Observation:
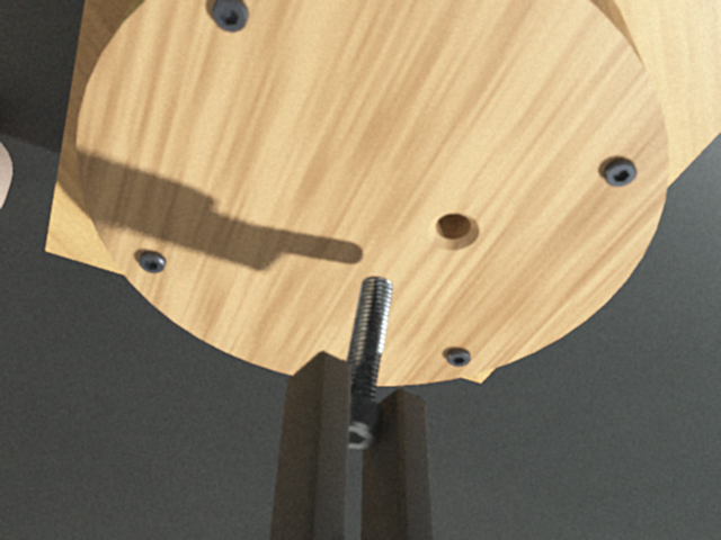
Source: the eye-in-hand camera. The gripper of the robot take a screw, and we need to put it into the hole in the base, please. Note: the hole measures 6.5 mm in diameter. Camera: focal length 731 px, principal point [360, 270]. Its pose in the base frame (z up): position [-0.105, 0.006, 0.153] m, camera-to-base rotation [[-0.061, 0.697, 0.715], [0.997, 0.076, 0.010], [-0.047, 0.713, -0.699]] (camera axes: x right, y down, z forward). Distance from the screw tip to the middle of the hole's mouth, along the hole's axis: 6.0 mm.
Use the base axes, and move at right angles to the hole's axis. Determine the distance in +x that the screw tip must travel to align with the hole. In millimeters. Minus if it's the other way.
-8.9
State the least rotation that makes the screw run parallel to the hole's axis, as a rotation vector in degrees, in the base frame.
[-6, -7, 0]
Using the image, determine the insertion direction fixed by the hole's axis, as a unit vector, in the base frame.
[0.00, 0.00, -1.00]
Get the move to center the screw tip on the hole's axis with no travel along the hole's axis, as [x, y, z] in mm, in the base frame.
[-8.9, 12.7, 0.0]
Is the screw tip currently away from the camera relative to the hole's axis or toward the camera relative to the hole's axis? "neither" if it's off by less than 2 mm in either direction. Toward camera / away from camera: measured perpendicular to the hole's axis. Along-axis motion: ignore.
away
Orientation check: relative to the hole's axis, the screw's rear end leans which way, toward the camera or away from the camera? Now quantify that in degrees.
7° away
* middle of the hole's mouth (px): [453, 231]
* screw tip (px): [377, 284]
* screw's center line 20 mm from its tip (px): [359, 381]
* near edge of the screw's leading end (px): [376, 274]
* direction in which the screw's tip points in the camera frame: [0.16, -0.79, 0.60]
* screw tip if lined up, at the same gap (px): [454, 255]
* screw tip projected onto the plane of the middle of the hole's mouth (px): [378, 261]
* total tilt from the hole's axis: 10°
